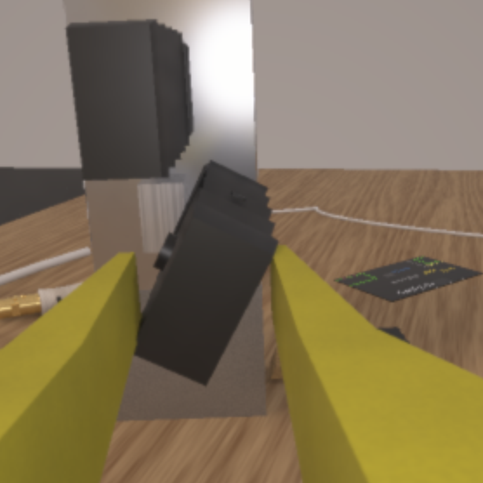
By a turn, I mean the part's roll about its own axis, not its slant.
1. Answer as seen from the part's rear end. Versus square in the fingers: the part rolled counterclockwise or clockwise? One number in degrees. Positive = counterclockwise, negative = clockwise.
-28
